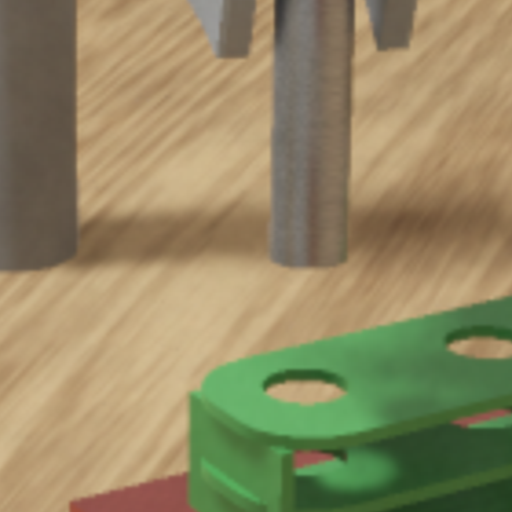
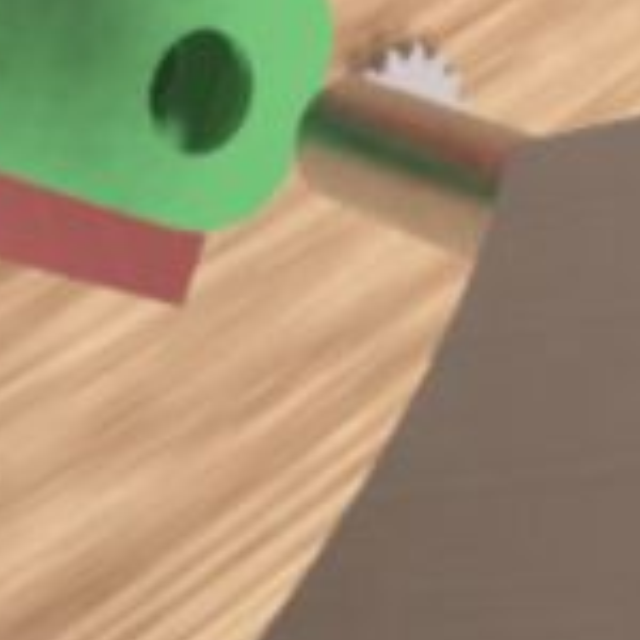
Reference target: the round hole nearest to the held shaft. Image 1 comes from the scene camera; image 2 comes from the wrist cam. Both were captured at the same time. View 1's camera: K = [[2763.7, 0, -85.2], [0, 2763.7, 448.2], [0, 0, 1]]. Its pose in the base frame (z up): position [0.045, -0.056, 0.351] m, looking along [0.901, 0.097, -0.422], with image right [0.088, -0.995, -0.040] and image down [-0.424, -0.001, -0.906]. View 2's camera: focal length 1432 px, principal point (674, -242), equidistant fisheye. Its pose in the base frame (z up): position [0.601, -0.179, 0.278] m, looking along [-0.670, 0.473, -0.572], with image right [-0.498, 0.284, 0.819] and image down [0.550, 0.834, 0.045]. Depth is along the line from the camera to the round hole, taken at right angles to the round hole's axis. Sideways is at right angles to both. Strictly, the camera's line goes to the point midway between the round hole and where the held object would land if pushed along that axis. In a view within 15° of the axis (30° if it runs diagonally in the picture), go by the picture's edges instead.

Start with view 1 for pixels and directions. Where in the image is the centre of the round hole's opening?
(305, 385)
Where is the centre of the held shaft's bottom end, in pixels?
(308, 257)
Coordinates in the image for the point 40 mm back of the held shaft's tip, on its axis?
(313, 50)
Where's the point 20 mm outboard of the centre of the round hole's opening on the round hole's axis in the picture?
(307, 289)
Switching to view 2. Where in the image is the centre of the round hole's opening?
(202, 92)
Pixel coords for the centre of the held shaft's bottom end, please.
(345, 137)
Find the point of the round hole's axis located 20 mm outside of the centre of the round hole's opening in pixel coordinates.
(304, 127)
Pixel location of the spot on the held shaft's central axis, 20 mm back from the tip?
(467, 185)
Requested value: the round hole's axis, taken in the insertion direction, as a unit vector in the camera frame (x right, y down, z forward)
[-0.82, -0.04, 0.57]
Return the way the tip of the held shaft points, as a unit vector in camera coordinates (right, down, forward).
[-0.79, -0.07, 0.61]
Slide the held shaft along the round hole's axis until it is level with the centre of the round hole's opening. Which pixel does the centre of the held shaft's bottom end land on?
(205, 89)
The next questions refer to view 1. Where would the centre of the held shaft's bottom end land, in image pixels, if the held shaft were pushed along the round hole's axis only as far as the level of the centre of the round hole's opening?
(305, 386)
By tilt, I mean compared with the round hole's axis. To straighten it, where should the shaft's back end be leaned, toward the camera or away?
It should be leaned toward the camera.
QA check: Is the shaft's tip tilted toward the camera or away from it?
The tip is tilted 3° toward the camera.
